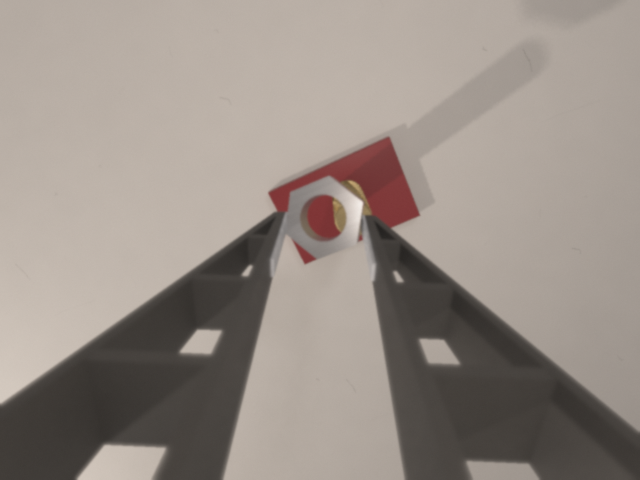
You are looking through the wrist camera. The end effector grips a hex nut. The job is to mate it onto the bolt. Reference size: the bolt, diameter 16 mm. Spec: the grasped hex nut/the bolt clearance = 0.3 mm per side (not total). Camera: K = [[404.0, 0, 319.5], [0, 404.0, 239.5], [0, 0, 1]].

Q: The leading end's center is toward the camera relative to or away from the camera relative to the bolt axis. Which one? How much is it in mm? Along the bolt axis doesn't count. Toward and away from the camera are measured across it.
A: 6.7 mm toward

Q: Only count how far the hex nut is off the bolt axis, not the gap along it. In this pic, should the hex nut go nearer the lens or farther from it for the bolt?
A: Farther

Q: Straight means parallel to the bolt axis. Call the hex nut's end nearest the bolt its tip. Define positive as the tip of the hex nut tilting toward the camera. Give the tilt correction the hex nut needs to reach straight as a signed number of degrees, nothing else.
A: 15

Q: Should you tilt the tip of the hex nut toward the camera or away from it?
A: toward

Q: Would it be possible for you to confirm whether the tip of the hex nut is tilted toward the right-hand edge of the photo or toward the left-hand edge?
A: It is tilted toward the right-hand edge.

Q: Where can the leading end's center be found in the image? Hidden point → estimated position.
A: (328, 216)

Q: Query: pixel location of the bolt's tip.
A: (353, 219)

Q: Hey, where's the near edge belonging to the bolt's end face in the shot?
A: (351, 202)

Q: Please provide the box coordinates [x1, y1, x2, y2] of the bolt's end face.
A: [336, 202, 371, 235]

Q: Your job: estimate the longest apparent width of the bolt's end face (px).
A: 35

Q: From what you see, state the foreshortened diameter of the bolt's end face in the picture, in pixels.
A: 33

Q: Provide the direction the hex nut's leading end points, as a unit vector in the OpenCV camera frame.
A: [0.15, -0.11, 0.98]

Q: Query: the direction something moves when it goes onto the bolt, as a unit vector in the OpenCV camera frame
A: [0.00, -0.34, 0.94]

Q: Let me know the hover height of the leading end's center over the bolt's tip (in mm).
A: 12.0

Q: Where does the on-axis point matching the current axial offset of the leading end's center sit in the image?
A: (356, 228)

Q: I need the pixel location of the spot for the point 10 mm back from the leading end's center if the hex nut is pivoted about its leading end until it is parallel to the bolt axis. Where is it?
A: (328, 224)
